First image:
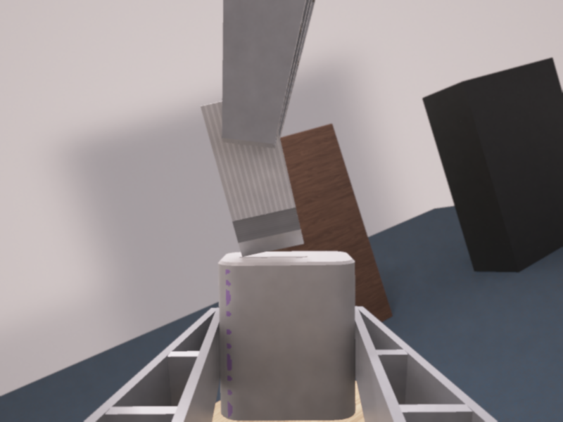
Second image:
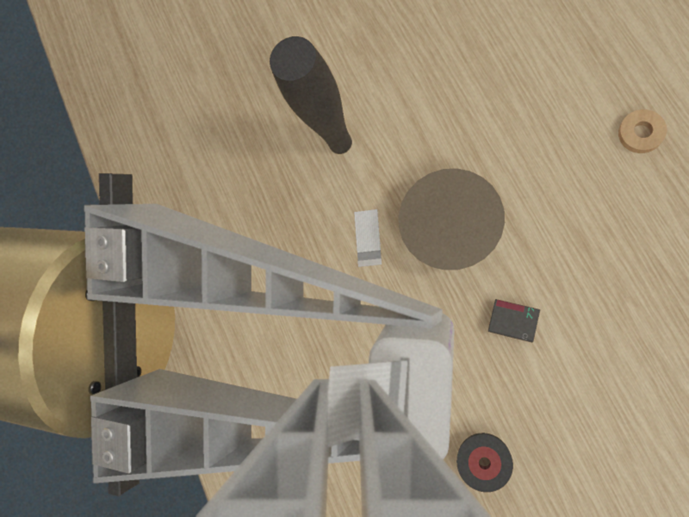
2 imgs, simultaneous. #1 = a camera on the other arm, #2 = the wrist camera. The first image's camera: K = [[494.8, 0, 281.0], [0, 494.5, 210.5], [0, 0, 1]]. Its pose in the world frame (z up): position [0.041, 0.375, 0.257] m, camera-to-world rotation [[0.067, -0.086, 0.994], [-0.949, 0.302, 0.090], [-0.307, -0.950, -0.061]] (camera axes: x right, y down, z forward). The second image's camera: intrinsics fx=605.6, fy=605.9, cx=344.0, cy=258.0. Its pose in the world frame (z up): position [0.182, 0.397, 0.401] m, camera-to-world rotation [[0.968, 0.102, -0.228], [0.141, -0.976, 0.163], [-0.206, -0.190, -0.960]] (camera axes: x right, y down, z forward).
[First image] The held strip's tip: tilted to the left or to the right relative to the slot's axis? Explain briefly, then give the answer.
Tip at (272, 249)
20 mm back along its center line: (254, 175)
If it were straight, that would be at (271, 170)
The difference has a component of 17.3 px to the left
At about 4.05 px/mm, that's 17.3 / 4.05 = 4.3 mm
Its tail end leans asin(4.3 / 20) = 12° that way, so its tip points to the right
Answer: right
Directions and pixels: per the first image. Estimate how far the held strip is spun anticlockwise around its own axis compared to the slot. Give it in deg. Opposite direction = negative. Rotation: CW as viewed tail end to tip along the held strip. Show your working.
Across its tip, its midline runs from (242, 256) to (303, 242)
Matched to the slot, that would run from (242, 256) to (303, 242)
So it's rolled about 0°
Answer: 0
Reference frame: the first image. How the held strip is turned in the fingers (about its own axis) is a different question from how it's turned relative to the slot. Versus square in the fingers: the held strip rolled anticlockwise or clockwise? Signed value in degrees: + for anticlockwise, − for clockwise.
-5
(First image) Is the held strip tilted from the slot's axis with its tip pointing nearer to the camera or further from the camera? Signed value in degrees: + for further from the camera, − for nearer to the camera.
18
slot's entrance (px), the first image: (273, 257)
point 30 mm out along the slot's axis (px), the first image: (272, 139)
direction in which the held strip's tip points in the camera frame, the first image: [0.22, 0.92, 0.34]
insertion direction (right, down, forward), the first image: [0.01, 1.00, 0.04]
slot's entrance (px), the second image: (404, 389)
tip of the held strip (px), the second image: (403, 391)
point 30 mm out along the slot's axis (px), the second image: (390, 435)
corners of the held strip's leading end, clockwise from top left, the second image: (403, 360), (407, 360), (402, 423), (398, 423)
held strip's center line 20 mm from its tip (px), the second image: (369, 398)
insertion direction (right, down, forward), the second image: [0.19, -0.11, 0.97]
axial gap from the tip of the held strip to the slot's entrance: 2.0 mm
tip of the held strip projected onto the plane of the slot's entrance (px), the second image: (403, 389)
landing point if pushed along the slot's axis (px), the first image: (272, 257)
